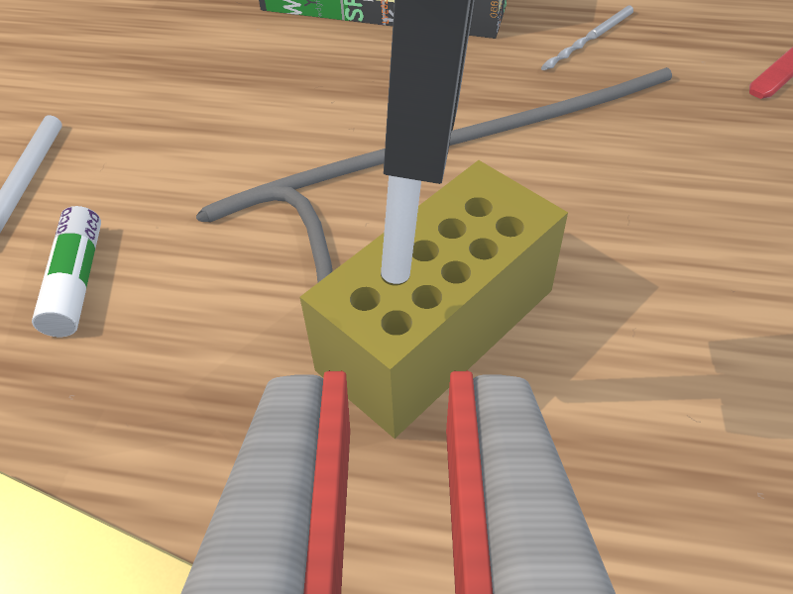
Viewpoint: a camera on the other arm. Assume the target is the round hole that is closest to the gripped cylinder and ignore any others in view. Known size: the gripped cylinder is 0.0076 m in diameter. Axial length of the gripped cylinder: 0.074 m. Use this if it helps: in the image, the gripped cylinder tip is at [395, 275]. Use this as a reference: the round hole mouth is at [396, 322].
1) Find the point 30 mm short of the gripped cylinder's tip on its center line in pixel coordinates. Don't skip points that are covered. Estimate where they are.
[404, 187]

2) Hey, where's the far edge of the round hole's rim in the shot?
[395, 310]

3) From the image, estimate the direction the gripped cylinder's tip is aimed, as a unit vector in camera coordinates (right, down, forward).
[-0.07, 0.67, 0.74]

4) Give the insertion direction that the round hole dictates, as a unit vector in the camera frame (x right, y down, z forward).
[0.03, 0.62, 0.78]

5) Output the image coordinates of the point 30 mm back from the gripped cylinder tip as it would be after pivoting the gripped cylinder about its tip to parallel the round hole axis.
[391, 192]

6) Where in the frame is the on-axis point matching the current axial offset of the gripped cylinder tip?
[394, 282]

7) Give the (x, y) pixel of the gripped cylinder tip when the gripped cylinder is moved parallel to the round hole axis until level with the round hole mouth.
[397, 315]

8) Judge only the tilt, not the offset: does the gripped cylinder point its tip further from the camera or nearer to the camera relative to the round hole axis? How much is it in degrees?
nearer, 3 degrees

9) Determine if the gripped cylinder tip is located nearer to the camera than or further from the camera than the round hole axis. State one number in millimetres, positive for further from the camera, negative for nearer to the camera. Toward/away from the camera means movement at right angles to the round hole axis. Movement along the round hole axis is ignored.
2.5

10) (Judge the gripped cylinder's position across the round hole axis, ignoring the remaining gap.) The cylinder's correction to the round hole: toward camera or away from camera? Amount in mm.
Toward camera, 2.5 mm.

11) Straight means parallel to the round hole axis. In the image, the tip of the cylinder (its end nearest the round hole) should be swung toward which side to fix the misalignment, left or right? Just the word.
right

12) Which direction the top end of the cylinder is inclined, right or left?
It is inclined to the right.

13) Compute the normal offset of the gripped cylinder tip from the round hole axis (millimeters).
2.5 mm
